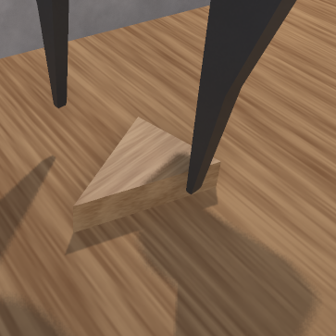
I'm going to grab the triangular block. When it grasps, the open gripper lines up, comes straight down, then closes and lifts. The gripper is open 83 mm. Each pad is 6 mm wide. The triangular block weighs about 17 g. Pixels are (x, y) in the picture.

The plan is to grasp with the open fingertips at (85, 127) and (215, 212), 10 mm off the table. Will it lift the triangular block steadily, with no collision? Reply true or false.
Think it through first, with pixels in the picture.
Way in: clear.
The fingers overlap it by 5 mm from their tips.
Width at the pads: 35 mm
Once gripped, the pads press on it about 20° from head-on.
Weight: about 17 g
Center of mass: (144, 171), 0 mm horizontally from the middle of where it's gripped
The pads can hold that.
Answer: true
